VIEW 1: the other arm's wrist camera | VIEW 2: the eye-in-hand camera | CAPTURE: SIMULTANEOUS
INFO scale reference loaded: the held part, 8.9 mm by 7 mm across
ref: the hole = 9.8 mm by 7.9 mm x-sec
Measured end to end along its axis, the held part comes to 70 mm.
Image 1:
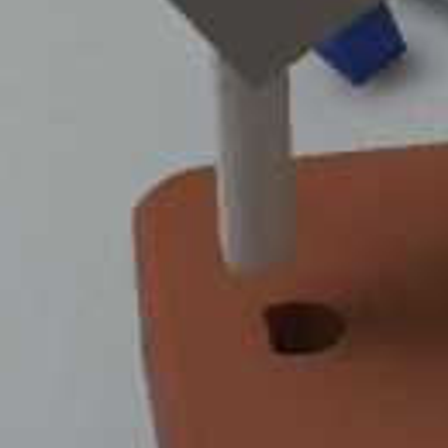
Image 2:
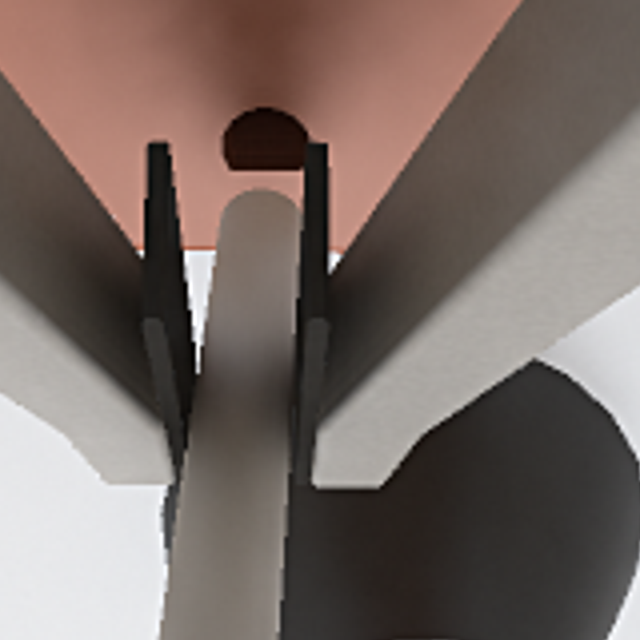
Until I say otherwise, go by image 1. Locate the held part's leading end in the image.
[249, 248]

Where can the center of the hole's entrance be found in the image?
[297, 328]

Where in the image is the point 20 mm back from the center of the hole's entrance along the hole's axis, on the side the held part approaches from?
[292, 154]

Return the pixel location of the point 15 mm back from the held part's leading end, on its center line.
[243, 111]

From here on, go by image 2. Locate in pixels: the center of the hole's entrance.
[266, 147]

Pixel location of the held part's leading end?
[261, 225]

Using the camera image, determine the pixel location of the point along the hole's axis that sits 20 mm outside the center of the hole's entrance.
[261, 234]

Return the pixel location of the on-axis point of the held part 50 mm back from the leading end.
[230, 527]

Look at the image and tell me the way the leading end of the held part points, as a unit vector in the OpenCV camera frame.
[0.06, -0.72, 0.69]

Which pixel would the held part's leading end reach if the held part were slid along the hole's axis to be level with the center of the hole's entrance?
[264, 183]

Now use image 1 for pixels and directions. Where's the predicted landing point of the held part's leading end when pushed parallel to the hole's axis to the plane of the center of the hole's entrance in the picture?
[252, 331]

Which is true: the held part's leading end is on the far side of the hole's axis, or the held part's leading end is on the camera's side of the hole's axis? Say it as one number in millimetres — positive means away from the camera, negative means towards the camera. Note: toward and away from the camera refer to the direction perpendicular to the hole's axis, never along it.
-0.3
